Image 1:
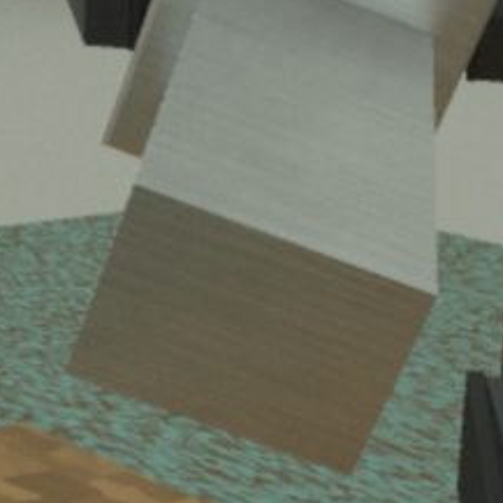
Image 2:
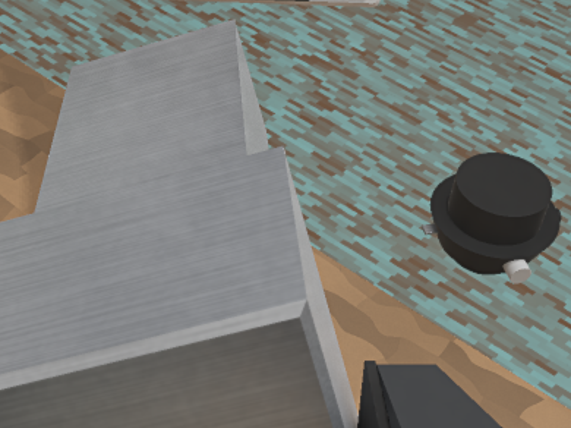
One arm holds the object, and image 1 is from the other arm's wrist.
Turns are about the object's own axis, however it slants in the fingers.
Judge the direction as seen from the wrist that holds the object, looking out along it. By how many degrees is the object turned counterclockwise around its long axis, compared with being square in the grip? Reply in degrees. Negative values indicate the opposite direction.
17
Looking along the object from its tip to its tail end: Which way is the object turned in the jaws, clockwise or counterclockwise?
clockwise
